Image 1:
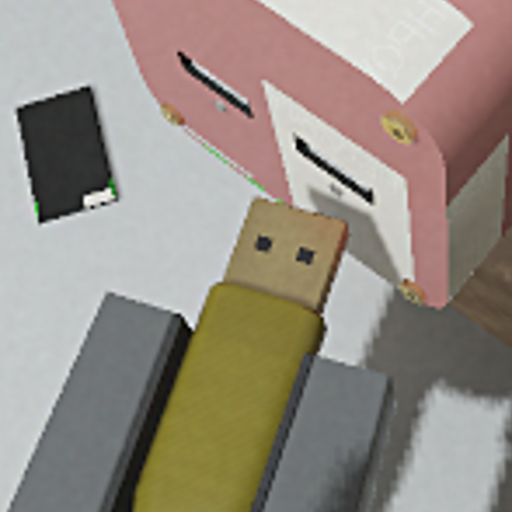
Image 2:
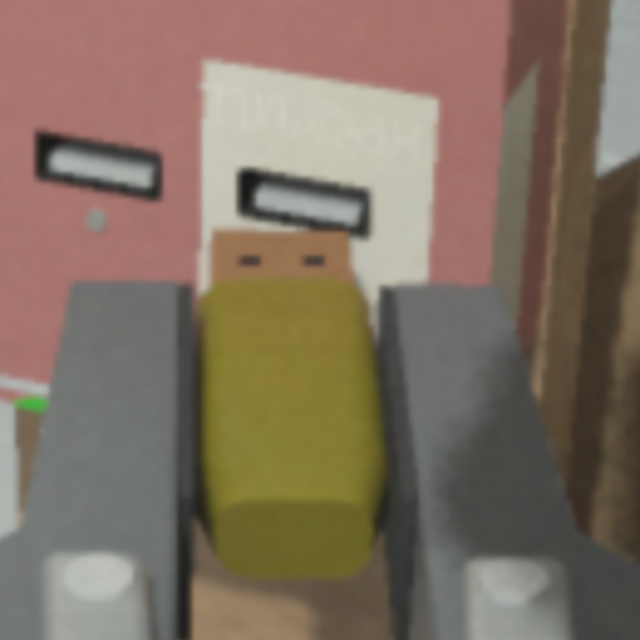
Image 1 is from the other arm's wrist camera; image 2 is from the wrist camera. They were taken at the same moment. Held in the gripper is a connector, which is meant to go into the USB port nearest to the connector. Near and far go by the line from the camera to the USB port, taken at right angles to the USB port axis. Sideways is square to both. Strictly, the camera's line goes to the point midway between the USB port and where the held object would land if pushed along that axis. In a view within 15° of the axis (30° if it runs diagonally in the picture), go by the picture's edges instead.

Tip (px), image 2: (279, 252)
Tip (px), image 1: (302, 214)
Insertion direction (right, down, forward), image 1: [0.60, -0.68, 0.41]
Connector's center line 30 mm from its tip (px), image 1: (219, 445)
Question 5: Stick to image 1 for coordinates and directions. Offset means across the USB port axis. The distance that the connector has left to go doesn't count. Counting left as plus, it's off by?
-0.7 mm
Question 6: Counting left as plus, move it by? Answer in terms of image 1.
0.7 mm
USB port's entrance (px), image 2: (303, 203)
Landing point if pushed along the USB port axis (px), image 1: (335, 177)
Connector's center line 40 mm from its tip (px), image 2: (292, 507)
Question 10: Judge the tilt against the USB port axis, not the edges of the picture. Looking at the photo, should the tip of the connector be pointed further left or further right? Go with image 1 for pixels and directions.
It should be pointed further right.
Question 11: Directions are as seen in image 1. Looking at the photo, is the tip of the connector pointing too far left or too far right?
It's pointing too far left.
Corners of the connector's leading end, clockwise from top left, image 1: (253, 194), (347, 220), (350, 234), (259, 209)
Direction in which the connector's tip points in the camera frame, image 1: [0.27, -0.84, 0.47]
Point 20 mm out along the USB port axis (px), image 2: (223, 299)
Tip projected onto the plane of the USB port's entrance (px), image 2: (304, 222)
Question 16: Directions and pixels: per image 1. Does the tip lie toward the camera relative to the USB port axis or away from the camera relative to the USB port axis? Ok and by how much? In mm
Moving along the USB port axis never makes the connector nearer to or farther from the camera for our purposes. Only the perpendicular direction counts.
Away, 1.7 mm
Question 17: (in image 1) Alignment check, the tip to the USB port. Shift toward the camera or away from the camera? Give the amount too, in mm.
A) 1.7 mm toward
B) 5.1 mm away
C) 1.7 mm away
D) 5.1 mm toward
A
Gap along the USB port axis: 6.4 mm
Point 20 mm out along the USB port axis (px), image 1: (226, 291)
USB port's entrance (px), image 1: (333, 170)
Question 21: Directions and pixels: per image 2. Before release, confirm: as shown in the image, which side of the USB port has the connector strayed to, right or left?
Right
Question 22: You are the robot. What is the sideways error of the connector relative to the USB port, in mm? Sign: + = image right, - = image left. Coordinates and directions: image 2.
+1.1 mm
